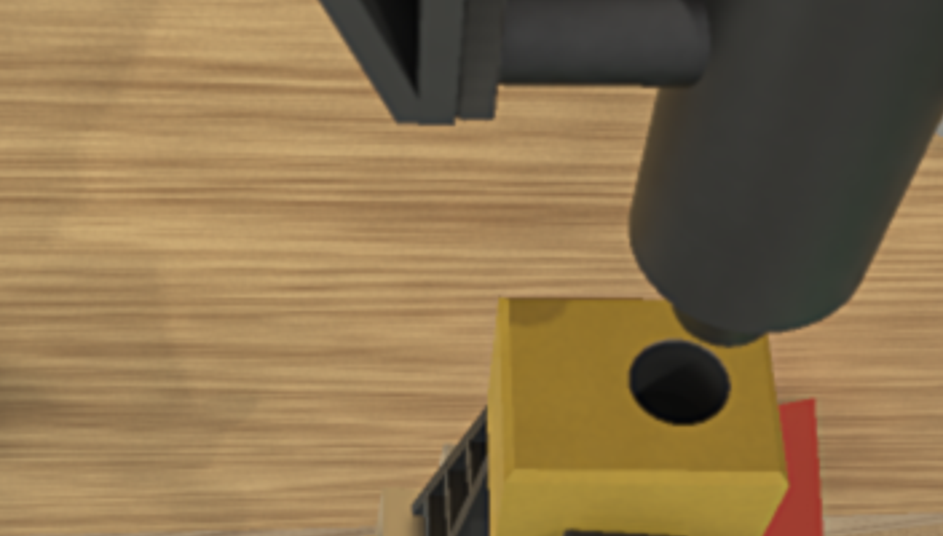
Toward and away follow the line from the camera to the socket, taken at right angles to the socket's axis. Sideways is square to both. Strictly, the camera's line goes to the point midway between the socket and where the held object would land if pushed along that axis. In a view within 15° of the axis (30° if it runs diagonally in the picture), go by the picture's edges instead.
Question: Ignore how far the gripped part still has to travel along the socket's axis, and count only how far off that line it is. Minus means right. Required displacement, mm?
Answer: 1.2 mm

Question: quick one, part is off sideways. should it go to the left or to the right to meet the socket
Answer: to the left

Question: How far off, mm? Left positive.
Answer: -1.2 mm

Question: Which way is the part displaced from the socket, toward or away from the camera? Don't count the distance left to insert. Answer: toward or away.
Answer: toward

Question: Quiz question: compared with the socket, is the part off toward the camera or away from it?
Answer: Toward it
